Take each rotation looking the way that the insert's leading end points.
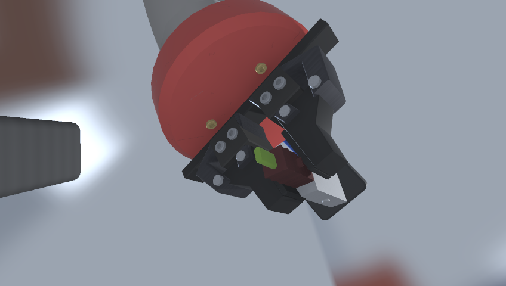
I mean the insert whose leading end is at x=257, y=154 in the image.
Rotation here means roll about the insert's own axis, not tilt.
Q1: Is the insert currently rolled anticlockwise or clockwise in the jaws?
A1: anticlockwise
